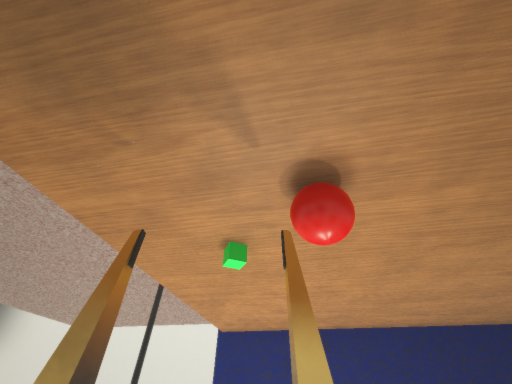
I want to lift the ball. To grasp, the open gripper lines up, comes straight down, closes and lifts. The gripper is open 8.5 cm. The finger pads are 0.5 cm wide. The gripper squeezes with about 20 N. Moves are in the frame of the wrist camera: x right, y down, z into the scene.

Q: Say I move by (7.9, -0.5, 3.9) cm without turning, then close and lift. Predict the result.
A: It's held firmly, and lifts cleanly.
